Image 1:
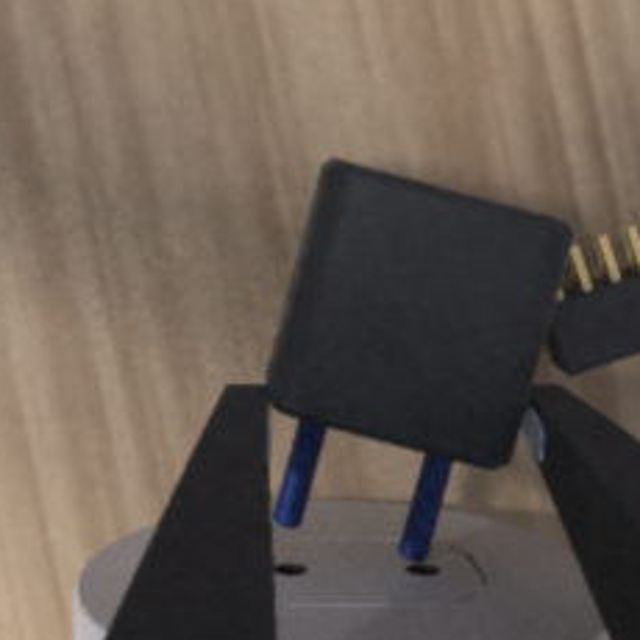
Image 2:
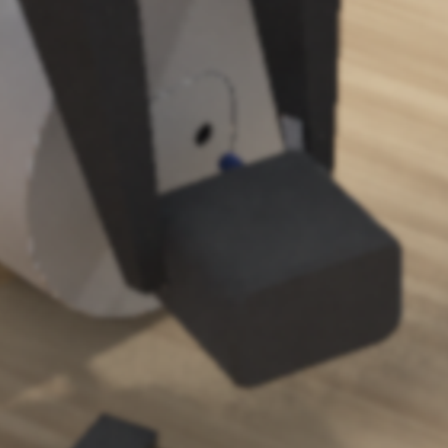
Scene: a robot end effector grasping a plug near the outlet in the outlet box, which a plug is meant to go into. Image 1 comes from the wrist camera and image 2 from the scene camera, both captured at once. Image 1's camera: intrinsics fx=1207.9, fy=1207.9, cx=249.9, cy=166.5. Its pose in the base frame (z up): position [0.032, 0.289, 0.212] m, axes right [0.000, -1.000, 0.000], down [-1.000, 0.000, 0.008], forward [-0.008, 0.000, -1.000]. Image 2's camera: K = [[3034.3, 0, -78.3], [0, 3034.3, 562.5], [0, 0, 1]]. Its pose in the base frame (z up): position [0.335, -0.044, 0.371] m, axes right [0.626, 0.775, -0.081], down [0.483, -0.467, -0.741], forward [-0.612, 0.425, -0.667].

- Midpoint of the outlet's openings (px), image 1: [356, 569]
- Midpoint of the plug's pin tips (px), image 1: [348, 540]
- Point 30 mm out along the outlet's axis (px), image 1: [356, 360]
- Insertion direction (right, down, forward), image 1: [0.00, 1.00, 0.01]
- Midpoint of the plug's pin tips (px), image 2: [181, 175]
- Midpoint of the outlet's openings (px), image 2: [167, 154]
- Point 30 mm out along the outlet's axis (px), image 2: [277, 220]
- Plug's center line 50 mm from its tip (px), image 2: [311, 307]
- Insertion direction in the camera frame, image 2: [-0.63, -0.48, 0.61]
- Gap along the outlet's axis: 3 mm
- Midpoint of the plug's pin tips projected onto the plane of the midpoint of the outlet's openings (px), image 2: [170, 168]
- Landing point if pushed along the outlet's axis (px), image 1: [348, 561]
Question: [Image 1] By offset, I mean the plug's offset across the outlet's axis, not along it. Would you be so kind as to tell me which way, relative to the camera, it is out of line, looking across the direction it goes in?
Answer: Away from the camera
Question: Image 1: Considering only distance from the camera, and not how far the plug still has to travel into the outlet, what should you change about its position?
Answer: Move it closer to the camera
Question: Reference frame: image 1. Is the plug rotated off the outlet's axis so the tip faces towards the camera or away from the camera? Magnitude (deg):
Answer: 0°
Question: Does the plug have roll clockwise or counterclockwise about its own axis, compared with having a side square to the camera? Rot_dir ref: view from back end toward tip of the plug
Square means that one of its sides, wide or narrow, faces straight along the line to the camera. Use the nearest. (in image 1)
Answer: Counterclockwise
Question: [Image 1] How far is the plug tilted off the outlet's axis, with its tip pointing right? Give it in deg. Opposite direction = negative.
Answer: -15
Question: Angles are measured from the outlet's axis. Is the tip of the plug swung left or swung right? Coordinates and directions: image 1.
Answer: It's swung left.
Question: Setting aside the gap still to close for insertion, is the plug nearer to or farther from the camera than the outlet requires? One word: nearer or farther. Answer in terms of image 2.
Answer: farther
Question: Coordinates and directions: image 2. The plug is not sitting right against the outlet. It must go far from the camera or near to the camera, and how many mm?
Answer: Near to the camera, by 3 mm.
